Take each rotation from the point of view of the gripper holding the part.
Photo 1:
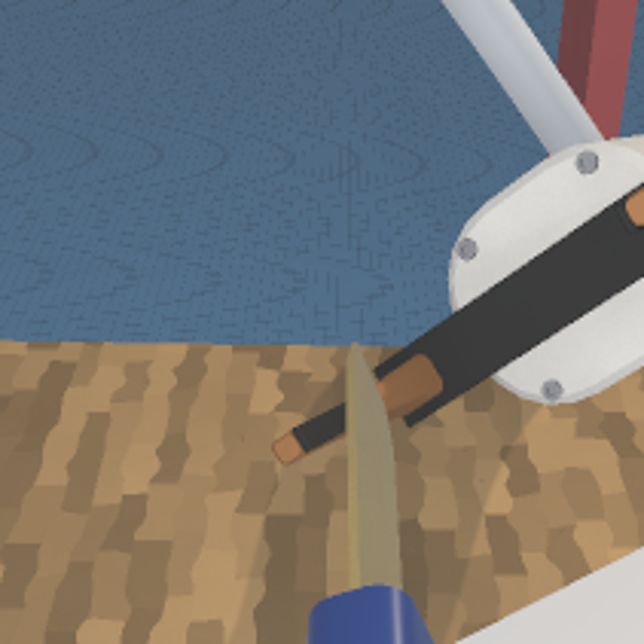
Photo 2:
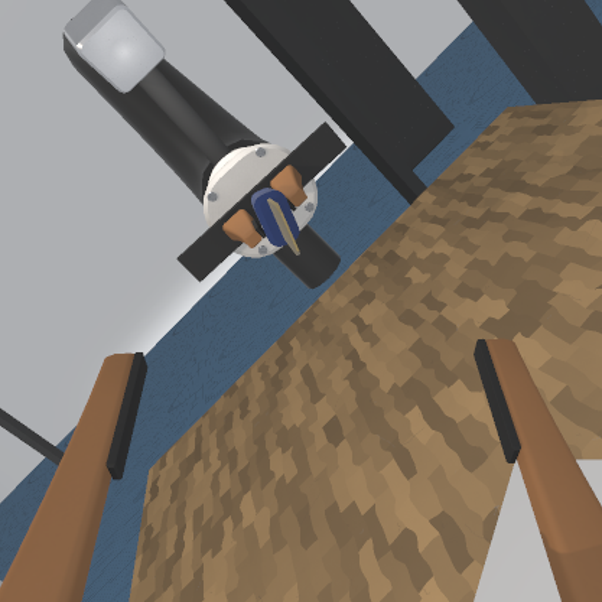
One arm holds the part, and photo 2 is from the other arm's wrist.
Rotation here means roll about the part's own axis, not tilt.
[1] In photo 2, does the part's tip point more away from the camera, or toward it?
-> toward
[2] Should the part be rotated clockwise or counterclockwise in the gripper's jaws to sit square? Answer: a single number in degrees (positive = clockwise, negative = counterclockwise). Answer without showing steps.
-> 19
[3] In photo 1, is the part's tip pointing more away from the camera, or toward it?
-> away
